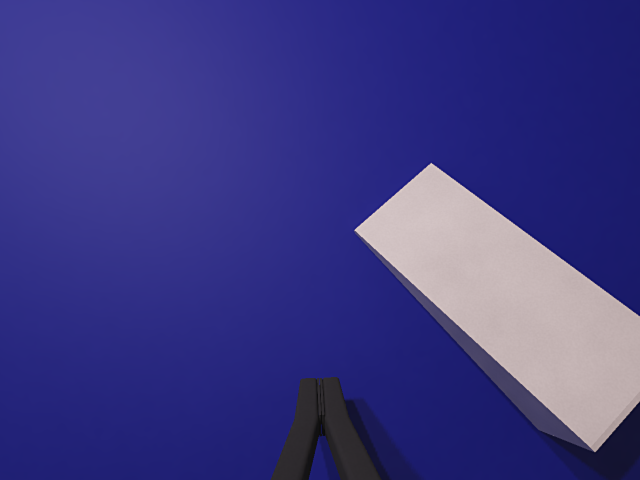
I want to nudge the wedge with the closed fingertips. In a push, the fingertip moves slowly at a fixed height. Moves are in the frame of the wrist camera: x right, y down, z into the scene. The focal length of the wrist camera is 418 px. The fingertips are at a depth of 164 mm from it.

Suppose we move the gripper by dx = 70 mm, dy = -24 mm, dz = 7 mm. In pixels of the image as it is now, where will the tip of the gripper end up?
[490, 323]

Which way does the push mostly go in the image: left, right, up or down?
right

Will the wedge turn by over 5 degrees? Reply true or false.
false

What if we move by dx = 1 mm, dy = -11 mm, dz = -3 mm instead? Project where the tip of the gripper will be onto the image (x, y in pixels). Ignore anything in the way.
[322, 363]

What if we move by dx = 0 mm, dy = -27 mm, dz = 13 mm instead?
[319, 312]
